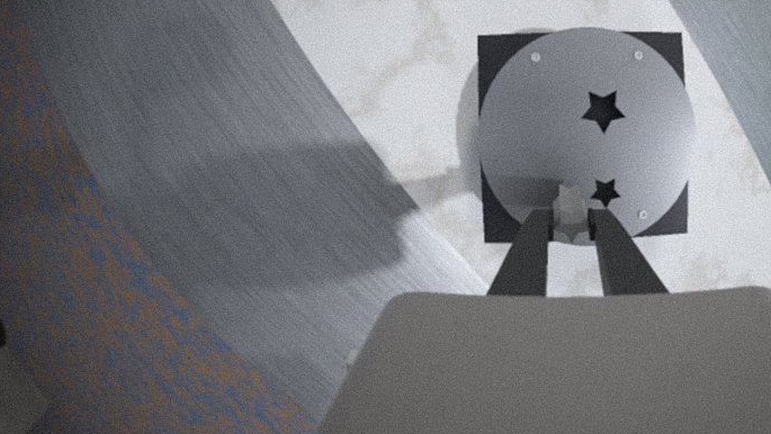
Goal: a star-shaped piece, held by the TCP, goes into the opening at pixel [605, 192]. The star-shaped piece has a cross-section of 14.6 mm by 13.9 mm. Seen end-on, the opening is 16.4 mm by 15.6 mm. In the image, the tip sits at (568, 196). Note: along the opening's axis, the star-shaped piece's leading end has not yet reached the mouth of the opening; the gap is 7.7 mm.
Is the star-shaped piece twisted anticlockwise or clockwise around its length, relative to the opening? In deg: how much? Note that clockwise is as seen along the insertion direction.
2 deg clockwise
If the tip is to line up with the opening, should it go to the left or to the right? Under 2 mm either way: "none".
Right
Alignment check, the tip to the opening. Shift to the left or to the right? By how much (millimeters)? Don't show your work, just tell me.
18.9 mm right
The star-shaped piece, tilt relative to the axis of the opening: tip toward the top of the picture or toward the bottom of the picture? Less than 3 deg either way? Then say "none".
Up
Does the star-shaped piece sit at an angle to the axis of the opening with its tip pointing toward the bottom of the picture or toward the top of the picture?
Up
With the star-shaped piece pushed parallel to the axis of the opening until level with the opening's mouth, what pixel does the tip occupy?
(567, 194)
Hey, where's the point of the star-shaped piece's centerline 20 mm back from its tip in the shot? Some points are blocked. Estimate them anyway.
(569, 207)
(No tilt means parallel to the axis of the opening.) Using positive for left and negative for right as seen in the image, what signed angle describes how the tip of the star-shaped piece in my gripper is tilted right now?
-2°
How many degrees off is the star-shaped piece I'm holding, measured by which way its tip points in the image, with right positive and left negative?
2°
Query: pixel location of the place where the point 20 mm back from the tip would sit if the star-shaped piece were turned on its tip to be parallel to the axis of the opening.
(571, 203)
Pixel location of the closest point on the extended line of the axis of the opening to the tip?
(607, 194)
